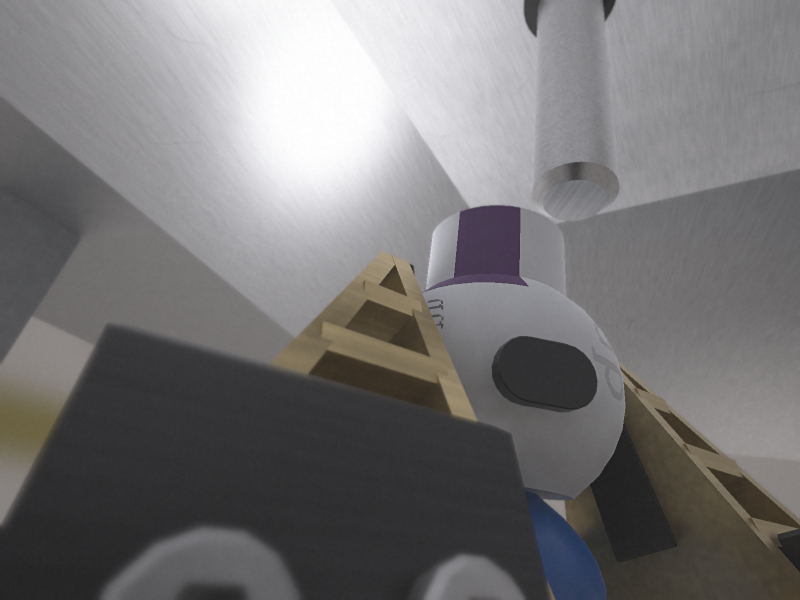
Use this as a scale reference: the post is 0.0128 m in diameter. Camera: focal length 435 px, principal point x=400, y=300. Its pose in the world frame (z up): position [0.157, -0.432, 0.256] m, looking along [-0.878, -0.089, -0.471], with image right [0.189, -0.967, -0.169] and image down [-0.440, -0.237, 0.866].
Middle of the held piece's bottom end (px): x=495, y=244
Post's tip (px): x=574, y=201
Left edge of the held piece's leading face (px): x=432, y=246
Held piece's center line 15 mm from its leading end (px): x=490, y=345
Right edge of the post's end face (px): x=606, y=200
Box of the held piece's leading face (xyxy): [431, 203, 563, 276]
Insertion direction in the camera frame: [0.17, -0.87, 0.47]
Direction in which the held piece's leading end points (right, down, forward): [0.13, -0.89, 0.43]
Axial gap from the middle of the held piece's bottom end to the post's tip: 11.8 mm
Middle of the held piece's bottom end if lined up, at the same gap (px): x=575, y=265
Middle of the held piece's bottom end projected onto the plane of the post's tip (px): x=500, y=181
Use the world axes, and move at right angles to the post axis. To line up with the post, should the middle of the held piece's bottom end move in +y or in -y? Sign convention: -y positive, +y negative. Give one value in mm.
12.0
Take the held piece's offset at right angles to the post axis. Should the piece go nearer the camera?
No
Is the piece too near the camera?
Yes
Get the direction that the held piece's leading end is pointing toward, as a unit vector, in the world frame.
[0.04, 0.04, -1.00]
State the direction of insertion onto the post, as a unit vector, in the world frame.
[0.00, 0.00, -1.00]
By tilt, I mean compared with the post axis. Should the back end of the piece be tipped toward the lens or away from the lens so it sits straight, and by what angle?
Toward the lens, 3°
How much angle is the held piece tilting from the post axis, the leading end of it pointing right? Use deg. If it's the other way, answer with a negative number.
-1
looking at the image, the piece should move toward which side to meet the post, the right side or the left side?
the right side
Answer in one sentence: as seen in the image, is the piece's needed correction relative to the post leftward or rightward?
Its needed correction is rightward.
